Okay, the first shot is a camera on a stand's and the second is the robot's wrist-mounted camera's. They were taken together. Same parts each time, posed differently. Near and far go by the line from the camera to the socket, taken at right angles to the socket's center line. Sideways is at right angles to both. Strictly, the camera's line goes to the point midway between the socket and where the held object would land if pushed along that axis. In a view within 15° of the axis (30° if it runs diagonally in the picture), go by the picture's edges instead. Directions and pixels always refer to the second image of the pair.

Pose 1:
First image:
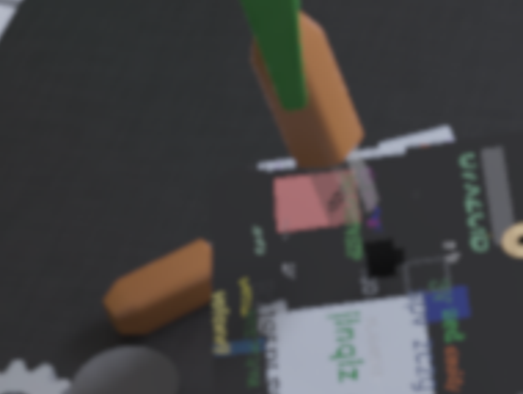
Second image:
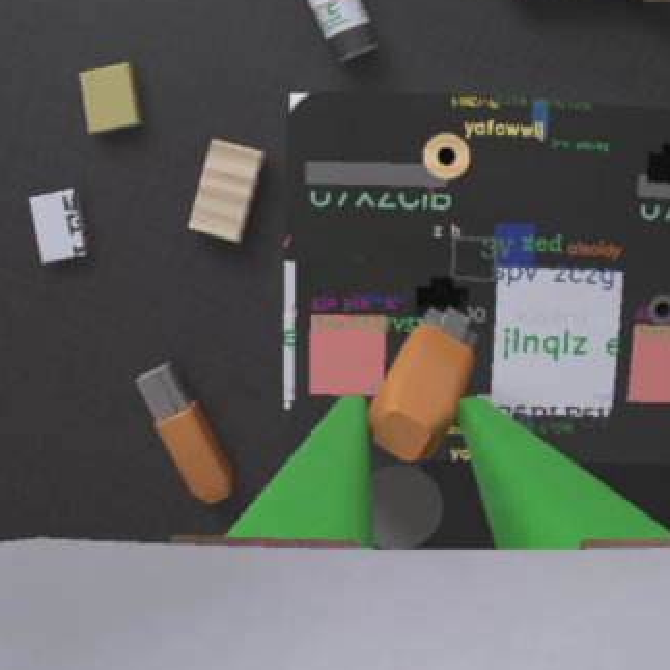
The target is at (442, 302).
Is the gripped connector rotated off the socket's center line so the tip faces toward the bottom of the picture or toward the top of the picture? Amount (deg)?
up, 11°
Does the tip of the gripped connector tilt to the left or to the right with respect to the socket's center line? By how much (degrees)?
right, 14°
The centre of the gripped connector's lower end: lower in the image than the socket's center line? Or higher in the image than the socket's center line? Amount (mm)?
lower, 4 mm
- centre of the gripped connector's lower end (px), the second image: (447, 332)
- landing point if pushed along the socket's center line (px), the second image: (440, 318)
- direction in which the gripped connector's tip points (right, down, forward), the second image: [0.31, -0.43, 0.85]

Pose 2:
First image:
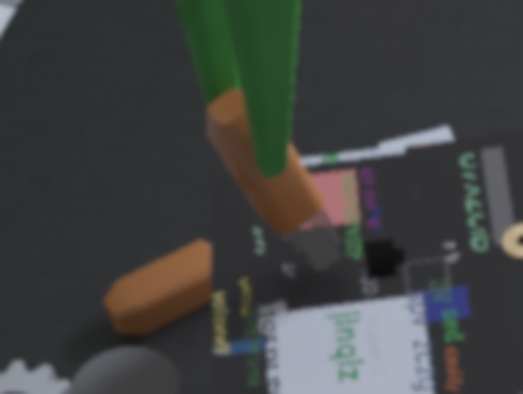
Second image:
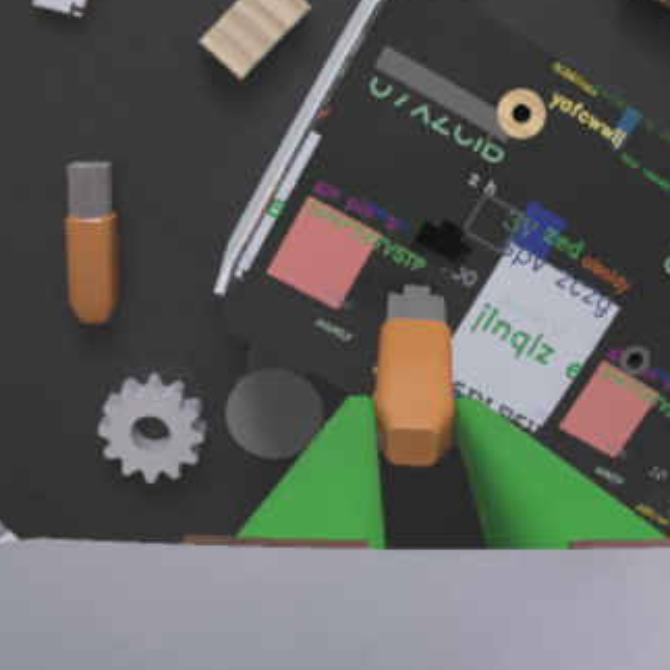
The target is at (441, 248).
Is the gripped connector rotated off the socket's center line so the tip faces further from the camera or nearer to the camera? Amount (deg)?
nearer, 8°
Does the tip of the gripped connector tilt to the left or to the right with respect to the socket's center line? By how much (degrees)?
right, 12°
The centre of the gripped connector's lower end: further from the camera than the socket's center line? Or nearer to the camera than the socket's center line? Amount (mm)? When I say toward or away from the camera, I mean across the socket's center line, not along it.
further, 8 mm
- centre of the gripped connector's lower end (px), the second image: (415, 308)
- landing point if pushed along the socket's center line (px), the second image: (412, 300)
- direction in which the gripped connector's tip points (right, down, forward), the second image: [0.12, -0.58, 0.81]

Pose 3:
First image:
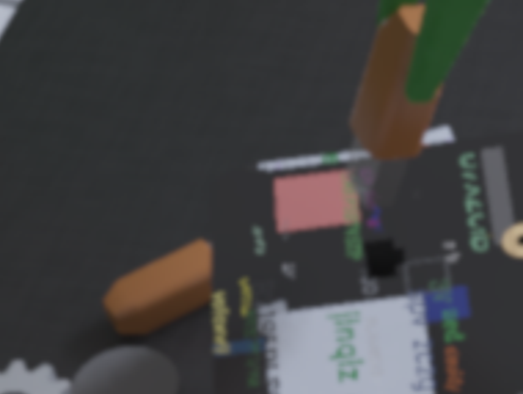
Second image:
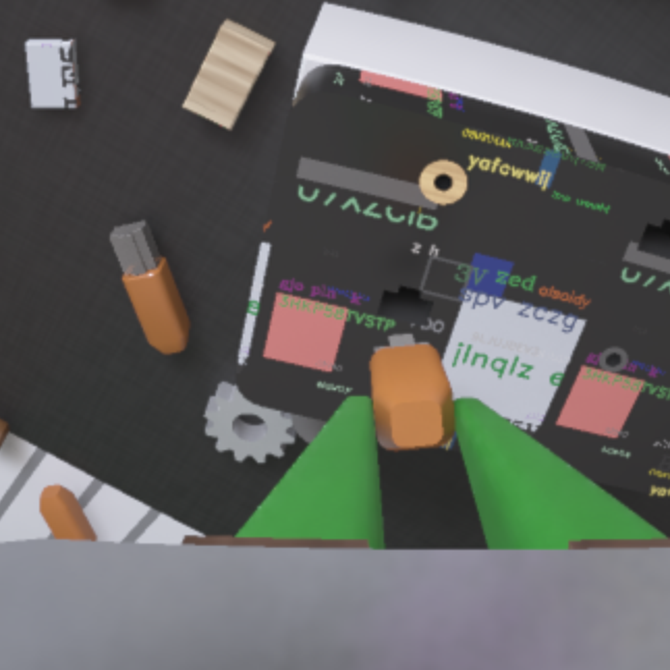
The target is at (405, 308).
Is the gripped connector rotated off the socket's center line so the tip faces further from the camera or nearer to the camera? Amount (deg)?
further, 21°
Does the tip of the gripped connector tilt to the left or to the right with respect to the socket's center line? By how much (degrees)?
left, 3°
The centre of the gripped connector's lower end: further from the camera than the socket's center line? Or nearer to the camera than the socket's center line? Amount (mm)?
0 mm
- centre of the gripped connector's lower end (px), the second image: (402, 359)
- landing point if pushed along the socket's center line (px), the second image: (404, 307)
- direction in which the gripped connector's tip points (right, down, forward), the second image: [0.06, -0.26, 0.96]

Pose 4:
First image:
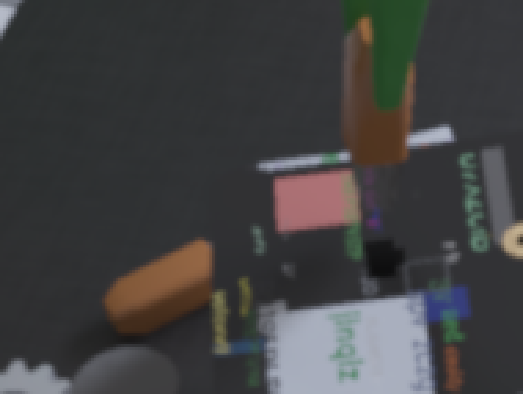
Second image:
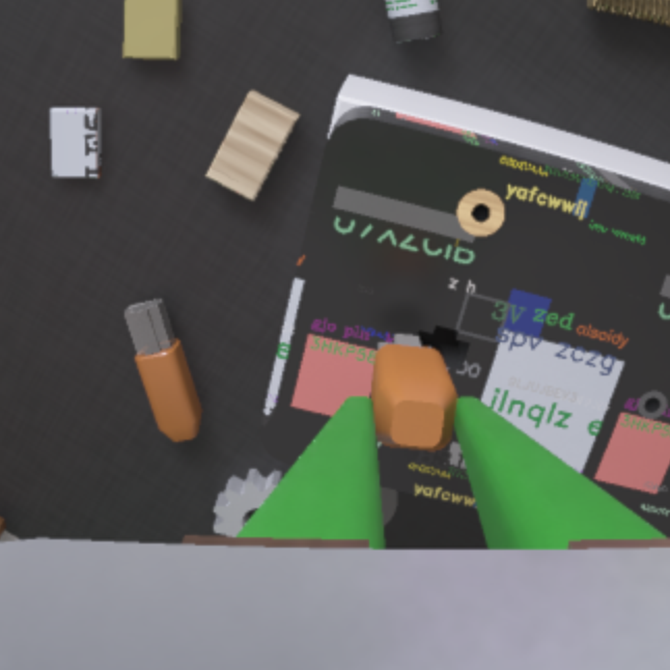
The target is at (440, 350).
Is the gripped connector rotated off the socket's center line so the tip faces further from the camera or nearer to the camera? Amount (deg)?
further, 9°
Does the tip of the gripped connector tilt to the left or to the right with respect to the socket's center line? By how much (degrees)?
left, 3°
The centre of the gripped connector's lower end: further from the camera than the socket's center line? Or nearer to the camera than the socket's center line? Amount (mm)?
nearer, 3 mm
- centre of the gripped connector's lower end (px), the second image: (403, 359)
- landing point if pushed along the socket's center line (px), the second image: (403, 339)
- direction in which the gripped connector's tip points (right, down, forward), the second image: [0.06, -0.26, 0.96]

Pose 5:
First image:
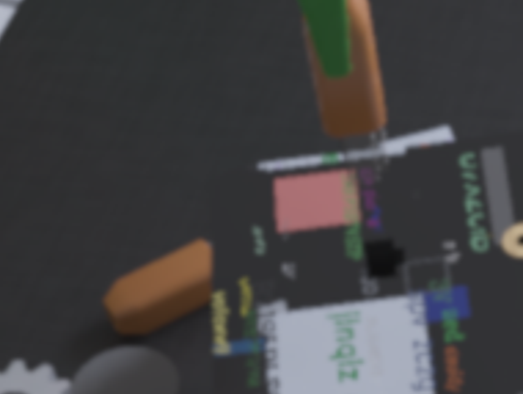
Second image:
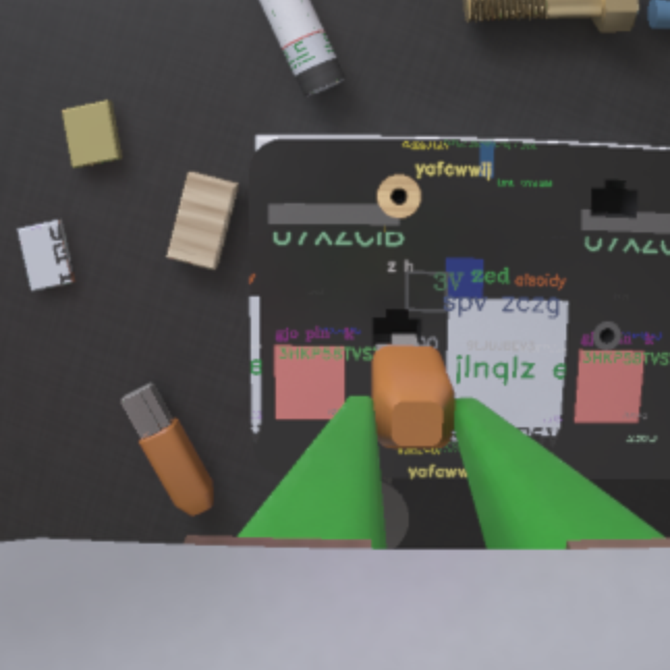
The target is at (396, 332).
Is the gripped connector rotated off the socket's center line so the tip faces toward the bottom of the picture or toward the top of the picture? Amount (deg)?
0°
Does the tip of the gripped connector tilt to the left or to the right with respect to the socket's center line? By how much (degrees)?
0°
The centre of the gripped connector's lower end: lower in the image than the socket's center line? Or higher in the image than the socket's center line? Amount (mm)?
0 mm
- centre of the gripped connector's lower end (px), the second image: (403, 359)
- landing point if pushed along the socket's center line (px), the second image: (396, 332)
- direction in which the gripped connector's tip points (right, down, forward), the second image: [0.06, -0.26, 0.96]
